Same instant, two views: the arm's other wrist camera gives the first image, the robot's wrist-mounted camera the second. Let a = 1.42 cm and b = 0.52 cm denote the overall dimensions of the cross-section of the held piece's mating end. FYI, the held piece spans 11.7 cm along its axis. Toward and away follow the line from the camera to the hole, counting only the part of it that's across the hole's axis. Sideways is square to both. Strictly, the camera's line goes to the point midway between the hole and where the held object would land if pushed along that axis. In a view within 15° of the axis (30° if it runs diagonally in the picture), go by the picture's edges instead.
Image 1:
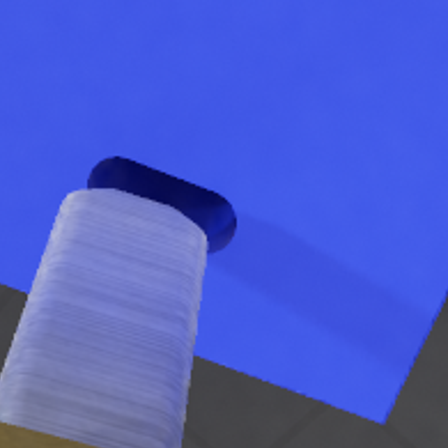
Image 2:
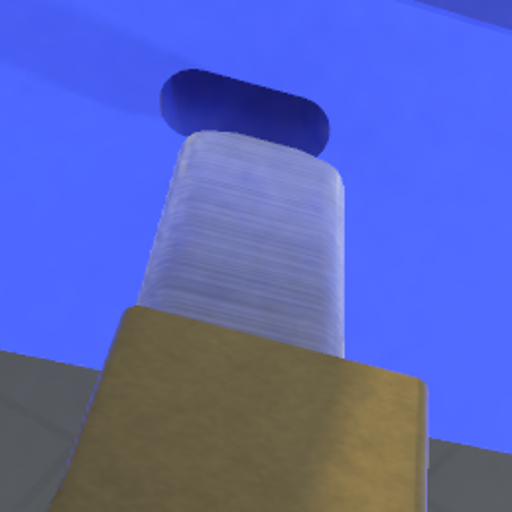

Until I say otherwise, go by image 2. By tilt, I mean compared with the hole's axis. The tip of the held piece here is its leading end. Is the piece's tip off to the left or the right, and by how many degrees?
The right, 3°

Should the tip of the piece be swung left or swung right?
It should be swung left.

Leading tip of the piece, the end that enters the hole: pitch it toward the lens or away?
Toward the lens

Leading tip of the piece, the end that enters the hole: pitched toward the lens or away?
Away

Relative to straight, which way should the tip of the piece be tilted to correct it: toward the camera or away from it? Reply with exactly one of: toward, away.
toward

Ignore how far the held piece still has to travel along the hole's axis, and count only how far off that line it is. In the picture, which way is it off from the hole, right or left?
right

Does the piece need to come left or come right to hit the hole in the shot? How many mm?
Left, 1 mm

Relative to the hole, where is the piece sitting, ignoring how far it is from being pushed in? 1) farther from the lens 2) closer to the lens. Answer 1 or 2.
1

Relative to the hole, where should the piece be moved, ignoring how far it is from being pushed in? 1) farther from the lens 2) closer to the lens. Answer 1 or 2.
2

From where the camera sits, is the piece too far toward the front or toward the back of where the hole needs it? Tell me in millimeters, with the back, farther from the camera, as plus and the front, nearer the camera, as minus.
+1 mm

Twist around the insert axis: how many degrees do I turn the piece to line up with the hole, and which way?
2°, clockwise

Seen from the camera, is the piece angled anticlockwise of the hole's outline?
Yes

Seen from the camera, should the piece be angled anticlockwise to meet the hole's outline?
No
